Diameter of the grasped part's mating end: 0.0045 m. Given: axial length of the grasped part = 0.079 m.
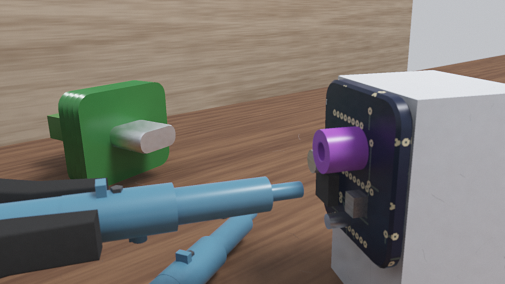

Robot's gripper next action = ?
Swing the grasped part's tail end 4 degrees away from the camera, pivoting on its tip. Shift the grasped part 0.0094 m up in the image and 0.0048 m towards the camera. Then guide it straight in.
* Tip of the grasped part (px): (300, 189)
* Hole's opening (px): (320, 151)
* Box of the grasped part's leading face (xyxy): [297, 180, 304, 197]
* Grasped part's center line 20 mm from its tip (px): (229, 199)
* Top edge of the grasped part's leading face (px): (299, 180)
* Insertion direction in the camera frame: [0.97, -0.09, 0.24]
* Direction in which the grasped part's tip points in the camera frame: [0.95, -0.10, 0.30]
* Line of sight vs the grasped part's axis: 67 degrees
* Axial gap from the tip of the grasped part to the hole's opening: 0.0051 m
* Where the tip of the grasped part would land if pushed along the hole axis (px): (318, 187)
